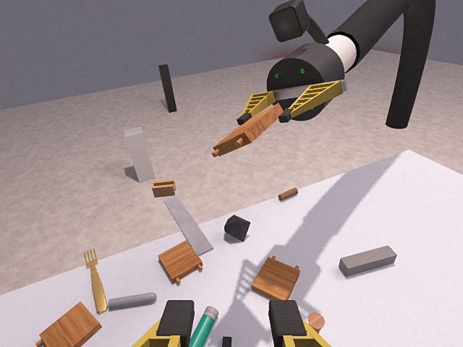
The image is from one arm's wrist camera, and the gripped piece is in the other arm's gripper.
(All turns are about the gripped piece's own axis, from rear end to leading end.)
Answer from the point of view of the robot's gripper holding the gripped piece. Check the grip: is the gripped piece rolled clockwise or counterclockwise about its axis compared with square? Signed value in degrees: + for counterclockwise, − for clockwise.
-18
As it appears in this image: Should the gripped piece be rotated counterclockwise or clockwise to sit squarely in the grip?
Clockwise
